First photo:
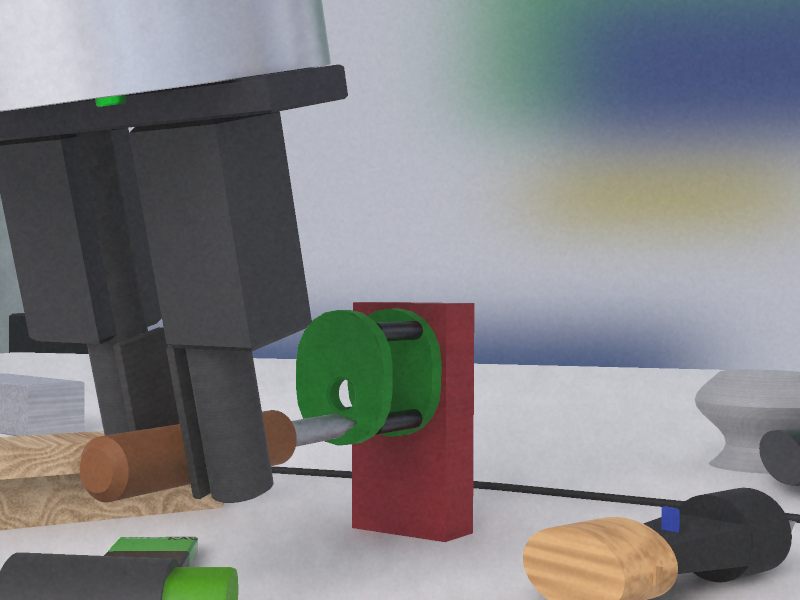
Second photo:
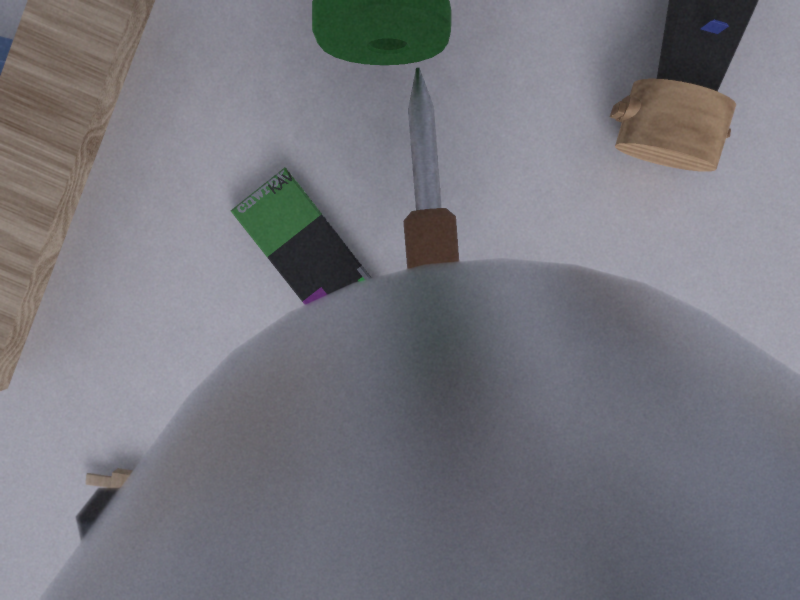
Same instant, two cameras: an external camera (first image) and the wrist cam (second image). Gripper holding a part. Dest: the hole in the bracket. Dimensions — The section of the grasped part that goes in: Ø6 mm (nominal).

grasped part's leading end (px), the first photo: (355, 422)
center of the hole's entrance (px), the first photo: (340, 395)
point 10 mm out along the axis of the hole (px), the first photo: (315, 397)
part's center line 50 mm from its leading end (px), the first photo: (228, 446)
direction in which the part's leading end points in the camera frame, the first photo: [0.50, -0.01, 0.86]
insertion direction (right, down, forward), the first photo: [0.57, -0.01, 0.82]
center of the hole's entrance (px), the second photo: (388, 46)
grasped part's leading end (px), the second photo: (417, 68)
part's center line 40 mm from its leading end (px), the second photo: (431, 245)
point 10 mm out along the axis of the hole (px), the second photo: (388, 94)
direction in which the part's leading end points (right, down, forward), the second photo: [-0.08, -0.99, -0.09]
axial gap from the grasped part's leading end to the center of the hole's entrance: 2.5 mm
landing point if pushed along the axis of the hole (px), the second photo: (417, 56)
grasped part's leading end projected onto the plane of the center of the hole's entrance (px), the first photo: (361, 421)
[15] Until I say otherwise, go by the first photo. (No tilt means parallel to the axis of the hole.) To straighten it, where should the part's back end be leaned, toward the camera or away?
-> It should be leaned away from the camera.
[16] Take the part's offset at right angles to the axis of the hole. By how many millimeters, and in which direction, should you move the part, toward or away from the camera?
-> 5.4 mm away from the camera
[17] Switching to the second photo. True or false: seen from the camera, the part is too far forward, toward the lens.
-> False
